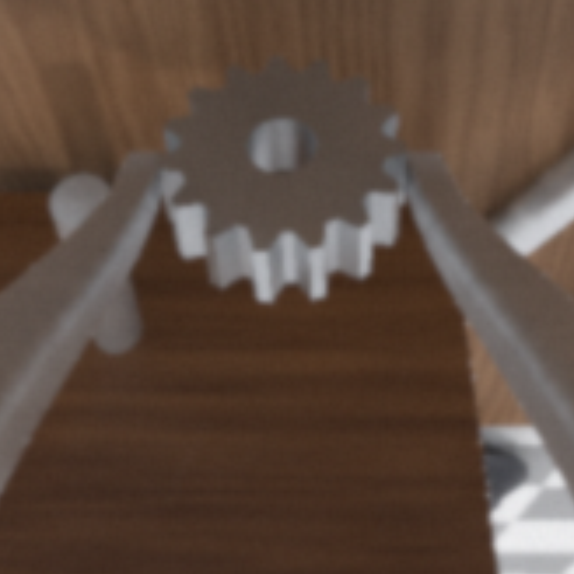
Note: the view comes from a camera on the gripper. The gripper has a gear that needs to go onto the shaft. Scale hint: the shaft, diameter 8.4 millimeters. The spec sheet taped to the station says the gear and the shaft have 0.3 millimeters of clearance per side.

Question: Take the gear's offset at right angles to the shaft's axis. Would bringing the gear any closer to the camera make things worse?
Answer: Yes
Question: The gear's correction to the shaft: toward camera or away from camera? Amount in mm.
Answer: Away from camera, 7.8 mm.
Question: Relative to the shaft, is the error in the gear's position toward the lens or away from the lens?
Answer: Toward the lens
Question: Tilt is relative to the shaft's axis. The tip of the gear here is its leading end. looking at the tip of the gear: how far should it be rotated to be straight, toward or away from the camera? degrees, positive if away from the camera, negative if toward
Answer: +5°
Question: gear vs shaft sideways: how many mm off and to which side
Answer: 28.2 mm, right
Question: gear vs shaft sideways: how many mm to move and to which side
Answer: 28.2 mm, left
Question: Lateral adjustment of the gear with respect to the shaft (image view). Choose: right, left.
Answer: Left
